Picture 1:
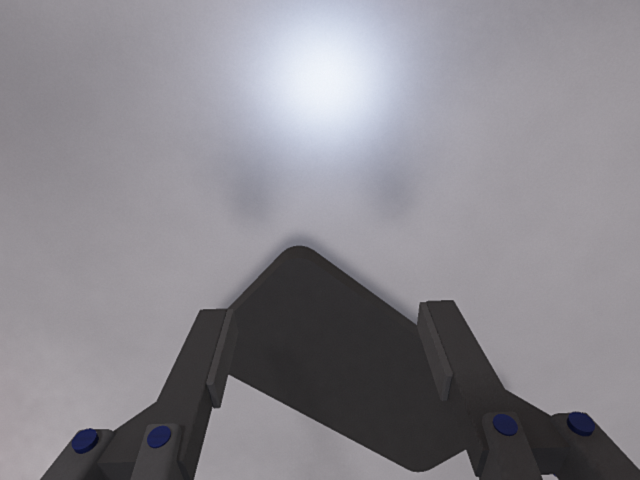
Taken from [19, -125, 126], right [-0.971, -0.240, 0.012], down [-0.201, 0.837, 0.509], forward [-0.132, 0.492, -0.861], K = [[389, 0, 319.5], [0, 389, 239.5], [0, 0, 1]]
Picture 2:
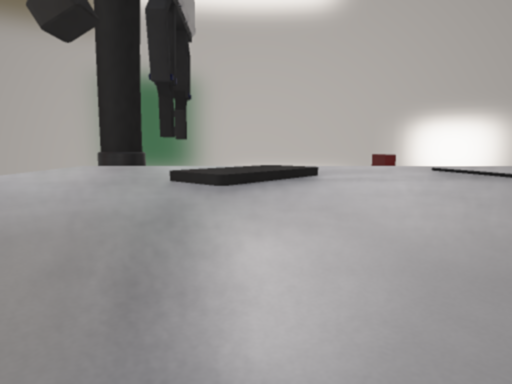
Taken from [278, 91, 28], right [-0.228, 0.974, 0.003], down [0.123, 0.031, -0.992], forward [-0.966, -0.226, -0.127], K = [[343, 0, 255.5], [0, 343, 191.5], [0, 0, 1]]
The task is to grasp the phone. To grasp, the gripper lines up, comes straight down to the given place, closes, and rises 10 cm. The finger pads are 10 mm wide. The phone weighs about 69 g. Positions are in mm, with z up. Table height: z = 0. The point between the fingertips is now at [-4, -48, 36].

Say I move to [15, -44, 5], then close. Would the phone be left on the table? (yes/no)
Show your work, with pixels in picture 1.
Open fingertips: [200, 260] and [347, 254]
Their height above the table: 5 mm
Way in: clear.
The fingers overlap it by 4 mm from their tips.
They meet a corner or a slope.
That's too steep for friction to hold.
Answer: yes

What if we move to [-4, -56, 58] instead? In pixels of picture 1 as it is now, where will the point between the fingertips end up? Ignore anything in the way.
[337, 351]

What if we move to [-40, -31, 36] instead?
[420, 372]
